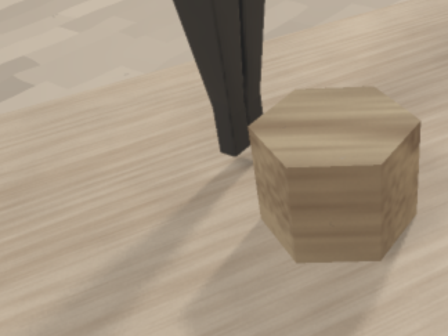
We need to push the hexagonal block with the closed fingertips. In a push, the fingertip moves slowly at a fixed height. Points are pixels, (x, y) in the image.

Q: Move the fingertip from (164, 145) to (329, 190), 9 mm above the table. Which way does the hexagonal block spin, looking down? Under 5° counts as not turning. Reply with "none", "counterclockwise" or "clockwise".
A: none
